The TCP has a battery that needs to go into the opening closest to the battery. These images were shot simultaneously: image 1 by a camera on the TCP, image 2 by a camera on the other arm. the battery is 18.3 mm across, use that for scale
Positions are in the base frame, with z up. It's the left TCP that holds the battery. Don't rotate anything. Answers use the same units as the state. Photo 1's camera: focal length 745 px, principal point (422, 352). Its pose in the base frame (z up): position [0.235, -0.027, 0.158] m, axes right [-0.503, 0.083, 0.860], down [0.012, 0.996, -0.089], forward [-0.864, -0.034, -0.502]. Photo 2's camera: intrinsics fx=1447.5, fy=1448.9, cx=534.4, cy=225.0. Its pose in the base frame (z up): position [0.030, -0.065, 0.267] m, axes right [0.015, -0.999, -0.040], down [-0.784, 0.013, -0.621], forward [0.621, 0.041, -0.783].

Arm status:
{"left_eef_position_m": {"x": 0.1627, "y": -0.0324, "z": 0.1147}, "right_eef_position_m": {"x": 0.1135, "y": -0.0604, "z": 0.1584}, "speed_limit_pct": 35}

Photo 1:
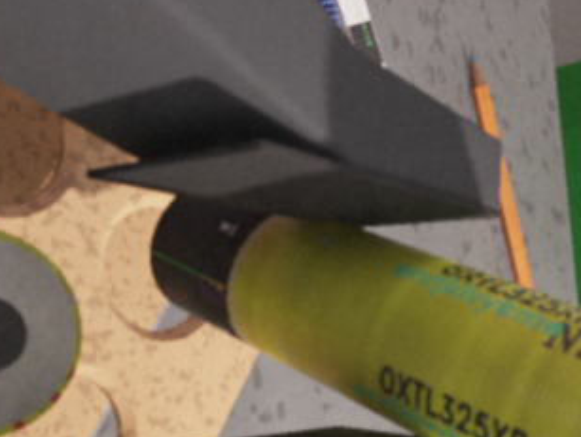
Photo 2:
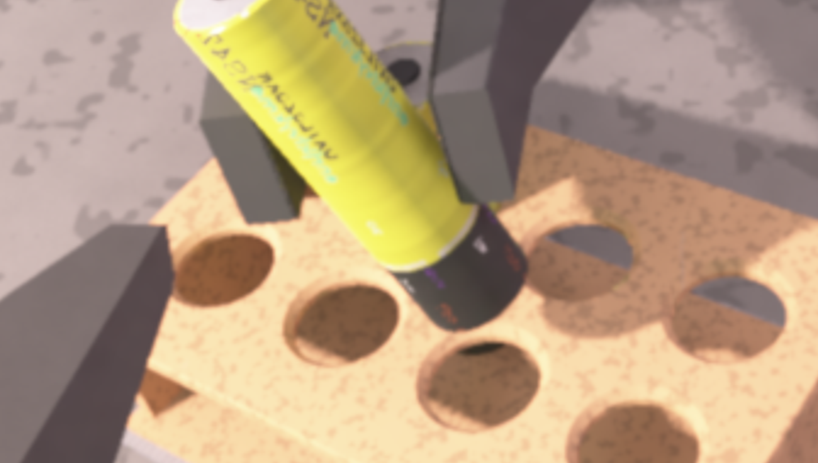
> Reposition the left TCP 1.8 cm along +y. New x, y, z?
{"x": 0.1627, "y": -0.0144, "z": 0.1147}
